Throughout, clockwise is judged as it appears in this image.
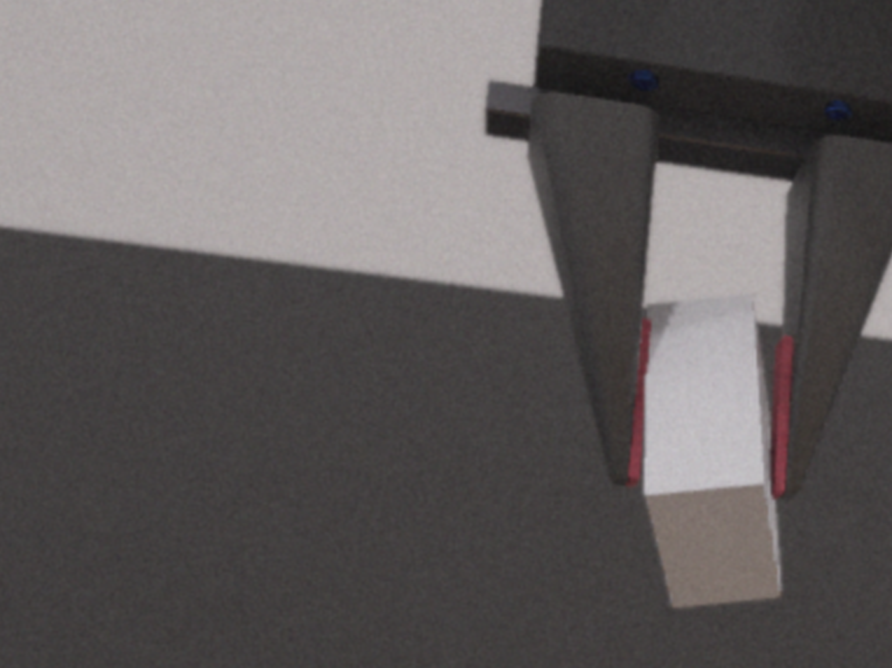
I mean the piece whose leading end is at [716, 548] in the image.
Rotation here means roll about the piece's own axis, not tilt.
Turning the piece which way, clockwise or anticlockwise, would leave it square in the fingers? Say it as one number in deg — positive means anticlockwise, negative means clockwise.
-17
